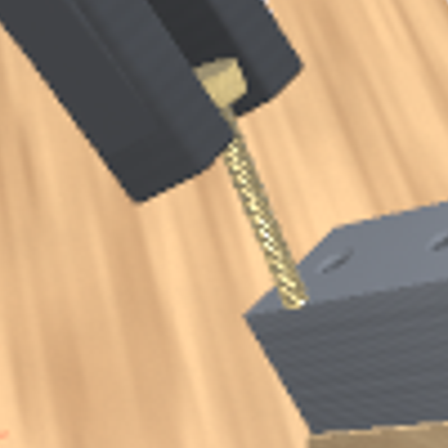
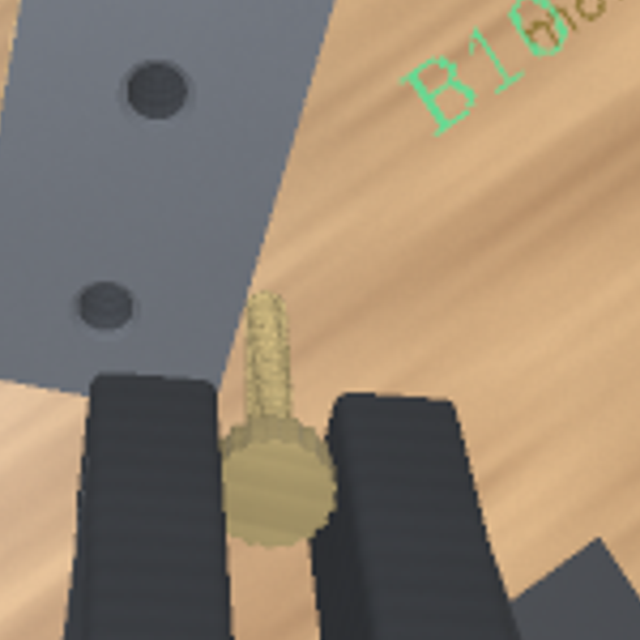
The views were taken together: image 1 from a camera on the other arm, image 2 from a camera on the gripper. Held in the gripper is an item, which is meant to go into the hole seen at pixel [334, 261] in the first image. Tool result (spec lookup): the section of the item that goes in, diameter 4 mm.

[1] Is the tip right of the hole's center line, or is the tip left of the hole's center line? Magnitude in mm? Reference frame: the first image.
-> 7.8 mm left
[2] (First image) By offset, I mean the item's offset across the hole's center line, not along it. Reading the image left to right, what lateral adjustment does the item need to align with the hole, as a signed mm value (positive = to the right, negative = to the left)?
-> +7.8 mm
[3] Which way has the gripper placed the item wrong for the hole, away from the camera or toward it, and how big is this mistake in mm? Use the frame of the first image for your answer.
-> Toward the camera, 13.0 mm.
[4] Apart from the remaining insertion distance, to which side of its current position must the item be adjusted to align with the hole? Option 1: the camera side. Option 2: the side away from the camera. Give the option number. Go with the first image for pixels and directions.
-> 2
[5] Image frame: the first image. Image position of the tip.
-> [296, 303]
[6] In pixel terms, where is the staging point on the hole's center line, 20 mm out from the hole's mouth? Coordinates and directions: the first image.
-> [269, 140]
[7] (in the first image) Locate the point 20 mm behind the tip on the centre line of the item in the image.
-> [242, 171]
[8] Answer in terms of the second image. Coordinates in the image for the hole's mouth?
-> [105, 312]
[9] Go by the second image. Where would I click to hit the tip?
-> [265, 309]
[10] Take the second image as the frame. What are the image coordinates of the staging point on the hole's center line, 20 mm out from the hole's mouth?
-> [95, 435]
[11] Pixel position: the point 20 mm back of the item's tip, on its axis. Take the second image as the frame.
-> [269, 409]
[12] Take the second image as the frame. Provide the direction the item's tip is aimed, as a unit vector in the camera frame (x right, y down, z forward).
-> [0.04, -0.46, 0.89]
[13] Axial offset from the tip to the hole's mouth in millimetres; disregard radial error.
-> 1.3 mm
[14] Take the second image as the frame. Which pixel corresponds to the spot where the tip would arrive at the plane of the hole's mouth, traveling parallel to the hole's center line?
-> [264, 301]
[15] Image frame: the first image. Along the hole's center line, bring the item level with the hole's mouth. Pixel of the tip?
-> [301, 311]
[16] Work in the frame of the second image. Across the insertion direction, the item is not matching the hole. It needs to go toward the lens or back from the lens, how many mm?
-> Back from the lens, 1.1 mm.
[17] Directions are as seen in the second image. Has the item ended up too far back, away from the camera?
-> No
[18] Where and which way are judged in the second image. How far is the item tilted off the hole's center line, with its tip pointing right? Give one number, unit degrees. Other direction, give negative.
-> 2
